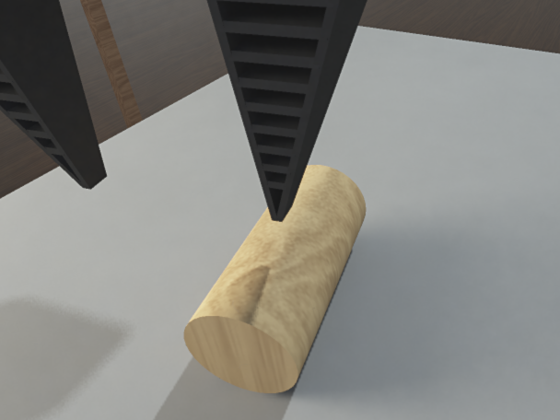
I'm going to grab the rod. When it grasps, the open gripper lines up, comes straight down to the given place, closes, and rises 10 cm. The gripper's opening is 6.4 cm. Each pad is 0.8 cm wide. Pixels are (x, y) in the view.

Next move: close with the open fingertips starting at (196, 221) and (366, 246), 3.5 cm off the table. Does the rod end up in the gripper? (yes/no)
no
